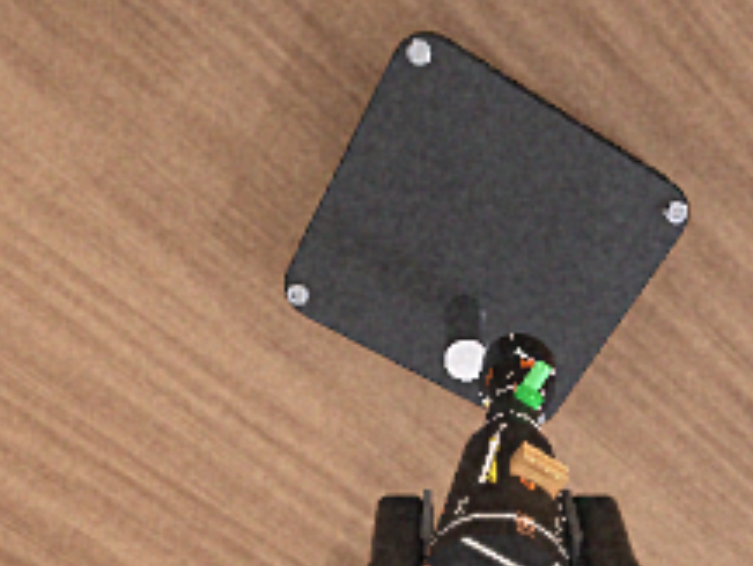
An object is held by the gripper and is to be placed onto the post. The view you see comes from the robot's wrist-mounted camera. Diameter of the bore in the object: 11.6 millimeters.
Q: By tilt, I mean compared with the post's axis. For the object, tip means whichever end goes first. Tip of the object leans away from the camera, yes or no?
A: Yes
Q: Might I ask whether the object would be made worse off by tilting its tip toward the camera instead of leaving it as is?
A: No
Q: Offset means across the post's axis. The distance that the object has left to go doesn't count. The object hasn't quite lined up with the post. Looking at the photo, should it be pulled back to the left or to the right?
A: It should be pulled back to the left.
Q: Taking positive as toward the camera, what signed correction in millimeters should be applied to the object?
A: -2 mm
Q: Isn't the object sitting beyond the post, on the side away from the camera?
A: No
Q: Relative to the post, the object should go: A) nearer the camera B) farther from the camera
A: B
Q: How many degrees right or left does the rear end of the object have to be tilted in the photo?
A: 6° right.
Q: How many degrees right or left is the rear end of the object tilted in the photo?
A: 6° left.
